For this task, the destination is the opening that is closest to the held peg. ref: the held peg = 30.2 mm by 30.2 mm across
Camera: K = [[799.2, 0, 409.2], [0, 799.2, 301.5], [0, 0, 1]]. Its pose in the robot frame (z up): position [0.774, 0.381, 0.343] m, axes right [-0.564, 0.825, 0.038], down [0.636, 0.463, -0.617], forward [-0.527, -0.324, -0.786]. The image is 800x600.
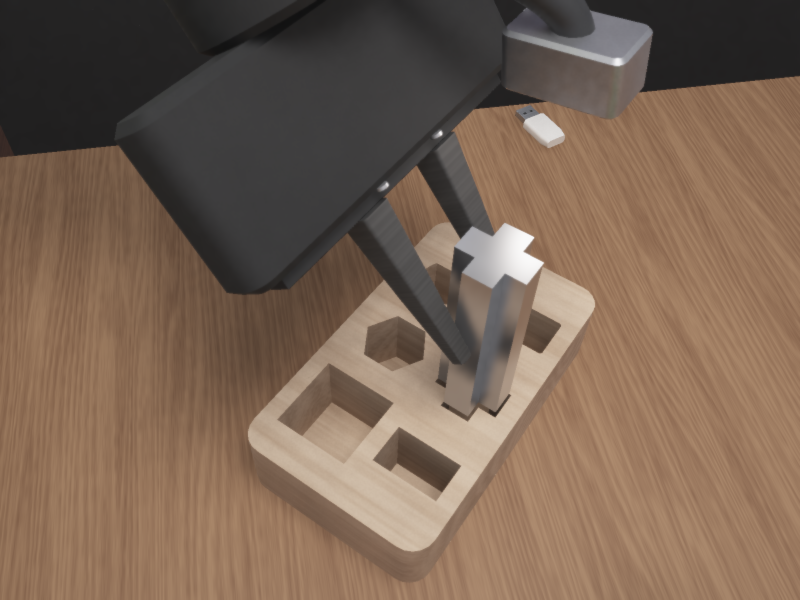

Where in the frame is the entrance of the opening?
(473,388)
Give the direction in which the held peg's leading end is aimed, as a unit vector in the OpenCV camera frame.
[-0.04, 0.62, 0.78]
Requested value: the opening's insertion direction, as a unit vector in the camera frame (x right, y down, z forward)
[-0.04, 0.62, 0.79]
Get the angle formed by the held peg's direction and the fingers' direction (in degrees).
38°
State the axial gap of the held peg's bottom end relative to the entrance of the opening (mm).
4 mm
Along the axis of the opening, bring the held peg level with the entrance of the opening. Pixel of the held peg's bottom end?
(472,389)
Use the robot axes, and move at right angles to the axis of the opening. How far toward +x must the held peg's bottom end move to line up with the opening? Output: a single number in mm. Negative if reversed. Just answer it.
-1
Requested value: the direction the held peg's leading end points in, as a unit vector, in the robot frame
[0.00, 0.00, -1.00]
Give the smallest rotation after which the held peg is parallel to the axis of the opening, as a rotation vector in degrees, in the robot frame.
[0, 0, 0]
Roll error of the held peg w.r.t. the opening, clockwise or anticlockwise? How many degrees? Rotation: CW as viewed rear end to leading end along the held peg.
0°
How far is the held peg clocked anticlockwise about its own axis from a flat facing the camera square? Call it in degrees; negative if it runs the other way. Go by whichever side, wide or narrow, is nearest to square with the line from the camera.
-22
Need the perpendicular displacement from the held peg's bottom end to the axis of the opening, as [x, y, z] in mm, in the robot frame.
[-0.5, -0.2, 0.0]
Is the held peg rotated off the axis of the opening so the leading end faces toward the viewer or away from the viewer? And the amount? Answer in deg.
0°
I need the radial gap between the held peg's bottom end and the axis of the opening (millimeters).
1 mm
